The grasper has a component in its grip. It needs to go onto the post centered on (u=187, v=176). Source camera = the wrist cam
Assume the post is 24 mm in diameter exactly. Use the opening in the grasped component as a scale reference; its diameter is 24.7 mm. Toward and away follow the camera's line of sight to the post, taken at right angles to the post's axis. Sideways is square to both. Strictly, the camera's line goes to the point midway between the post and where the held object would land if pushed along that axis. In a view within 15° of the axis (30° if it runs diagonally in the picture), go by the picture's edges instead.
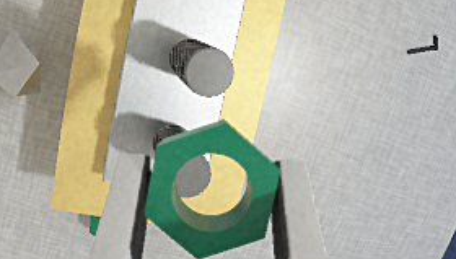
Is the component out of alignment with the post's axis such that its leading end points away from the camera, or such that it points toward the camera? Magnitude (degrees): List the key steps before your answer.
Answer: Leading end at (211, 180)
20 mm back along its center line: (211, 193)
If it were straight, that would be at (224, 203)
The difference has a component of 14.2 px toward the camera
At about 2.89 px/mm, that's 14.2 / 2.89 = 4.9 mm
Its rear end leans asin(4.9 / 20) = 14° that way, so its leading end points away from the camera
=> away, 14°
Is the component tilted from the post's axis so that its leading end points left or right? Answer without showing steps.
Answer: right
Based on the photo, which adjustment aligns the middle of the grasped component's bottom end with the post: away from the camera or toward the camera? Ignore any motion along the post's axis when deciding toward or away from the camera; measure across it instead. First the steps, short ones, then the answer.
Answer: Leading end at (211, 180), post at (187, 176)
Gap along the axis ≈ 59.8 mm
Pushed straight on, it lands at (184, 135)
Its miss has a component of 37.7 px toward the camera
Scale that way ≈ 2.0 px/mm
Offset = 37.7 / 2.0 = 18.8 mm
=> away
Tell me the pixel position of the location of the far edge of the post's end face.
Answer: (197, 194)
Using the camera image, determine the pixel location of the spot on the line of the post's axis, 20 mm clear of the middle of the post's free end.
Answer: (195, 191)
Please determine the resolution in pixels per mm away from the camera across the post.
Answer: 1.9
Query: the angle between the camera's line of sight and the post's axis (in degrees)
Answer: 22°
